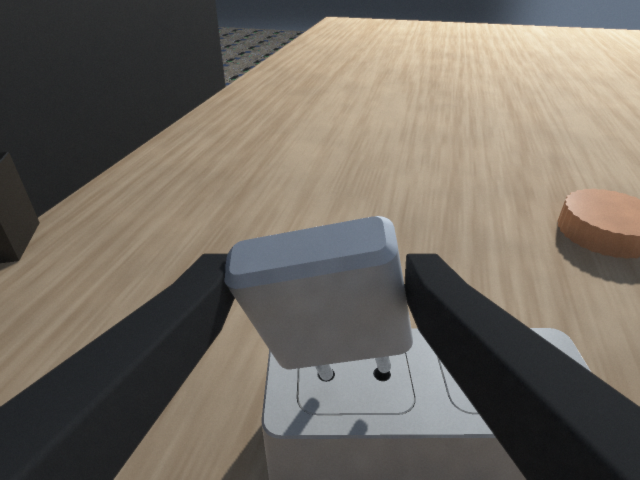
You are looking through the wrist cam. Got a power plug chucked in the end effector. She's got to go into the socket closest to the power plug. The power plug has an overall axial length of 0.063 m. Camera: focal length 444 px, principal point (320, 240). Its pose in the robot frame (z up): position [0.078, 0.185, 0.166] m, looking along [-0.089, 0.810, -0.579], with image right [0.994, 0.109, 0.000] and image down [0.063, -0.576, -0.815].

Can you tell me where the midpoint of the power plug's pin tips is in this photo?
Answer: (355, 370)

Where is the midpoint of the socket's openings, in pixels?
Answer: (354, 374)

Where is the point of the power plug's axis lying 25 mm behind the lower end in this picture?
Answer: (340, 332)

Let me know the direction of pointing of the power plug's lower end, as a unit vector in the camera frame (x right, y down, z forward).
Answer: [0.23, 0.65, 0.72]

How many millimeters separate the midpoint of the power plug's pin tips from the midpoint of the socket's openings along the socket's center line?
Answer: 6 mm

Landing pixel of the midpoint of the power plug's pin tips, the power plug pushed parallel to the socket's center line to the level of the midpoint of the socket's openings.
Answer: (354, 383)

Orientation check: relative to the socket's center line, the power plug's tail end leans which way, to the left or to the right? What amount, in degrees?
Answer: 12 deg left

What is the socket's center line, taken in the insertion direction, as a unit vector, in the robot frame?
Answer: [0.00, 0.00, -1.00]

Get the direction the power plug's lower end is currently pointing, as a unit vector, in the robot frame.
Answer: [0.21, 0.23, -0.95]

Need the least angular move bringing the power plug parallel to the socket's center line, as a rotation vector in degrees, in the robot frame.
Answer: [-14, 12, 0]

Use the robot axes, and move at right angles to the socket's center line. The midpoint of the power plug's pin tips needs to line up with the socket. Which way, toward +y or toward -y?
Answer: +y

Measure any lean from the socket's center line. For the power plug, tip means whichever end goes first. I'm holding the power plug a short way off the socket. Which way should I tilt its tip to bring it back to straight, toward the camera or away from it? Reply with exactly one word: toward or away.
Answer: toward

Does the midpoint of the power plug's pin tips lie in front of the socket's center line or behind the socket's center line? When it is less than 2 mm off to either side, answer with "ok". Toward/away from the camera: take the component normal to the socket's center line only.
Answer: in front

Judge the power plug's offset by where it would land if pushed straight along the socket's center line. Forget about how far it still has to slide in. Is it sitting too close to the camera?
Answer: Yes
